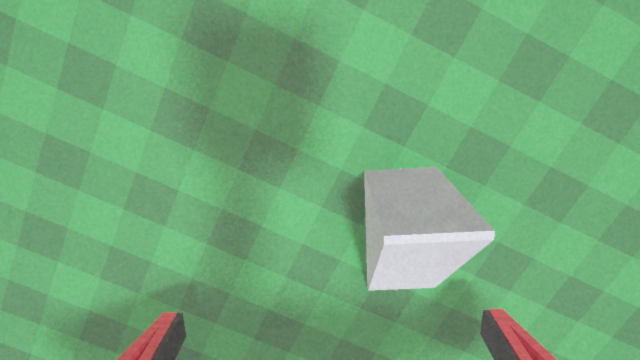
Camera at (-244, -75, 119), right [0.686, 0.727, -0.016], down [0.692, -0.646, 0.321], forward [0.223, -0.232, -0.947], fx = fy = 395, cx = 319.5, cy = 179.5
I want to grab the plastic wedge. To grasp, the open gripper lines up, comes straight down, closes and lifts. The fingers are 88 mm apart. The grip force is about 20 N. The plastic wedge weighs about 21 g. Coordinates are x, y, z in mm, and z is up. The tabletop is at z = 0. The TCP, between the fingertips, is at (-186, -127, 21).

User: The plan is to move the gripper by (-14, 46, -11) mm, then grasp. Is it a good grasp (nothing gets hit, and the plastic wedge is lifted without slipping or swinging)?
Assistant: Yes.

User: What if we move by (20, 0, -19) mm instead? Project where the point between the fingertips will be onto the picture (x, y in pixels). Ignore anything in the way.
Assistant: (369, 321)

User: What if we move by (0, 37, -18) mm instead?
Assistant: (417, 220)
